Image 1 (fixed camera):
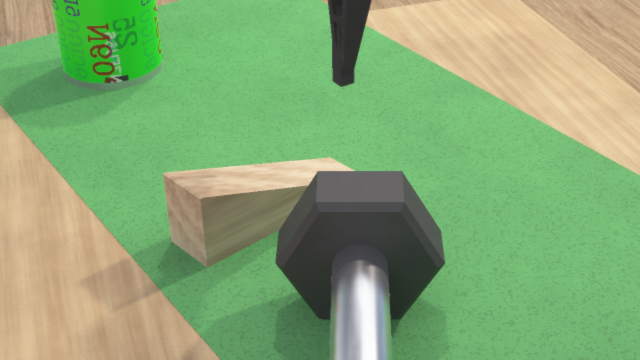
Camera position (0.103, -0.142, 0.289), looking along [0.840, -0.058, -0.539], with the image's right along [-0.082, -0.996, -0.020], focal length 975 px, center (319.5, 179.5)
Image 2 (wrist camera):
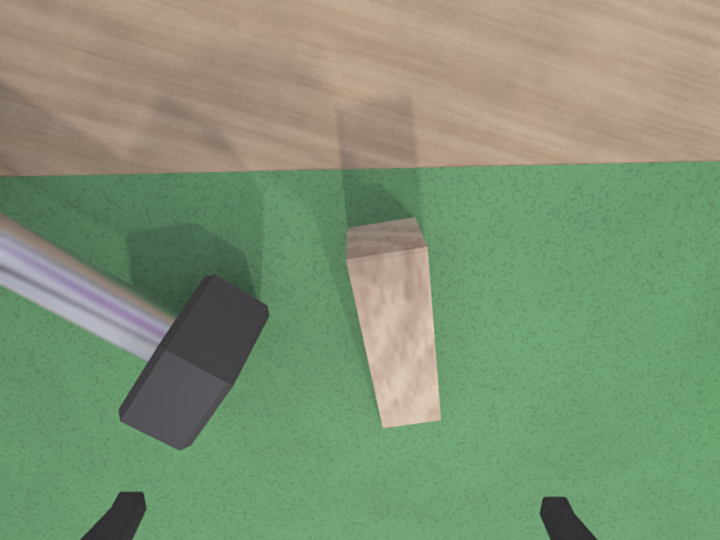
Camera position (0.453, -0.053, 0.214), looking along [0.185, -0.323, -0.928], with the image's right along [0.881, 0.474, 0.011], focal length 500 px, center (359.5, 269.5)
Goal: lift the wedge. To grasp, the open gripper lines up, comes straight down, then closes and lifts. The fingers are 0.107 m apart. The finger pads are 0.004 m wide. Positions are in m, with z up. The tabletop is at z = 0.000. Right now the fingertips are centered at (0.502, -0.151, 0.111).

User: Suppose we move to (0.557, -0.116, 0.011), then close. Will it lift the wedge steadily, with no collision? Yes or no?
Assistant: No
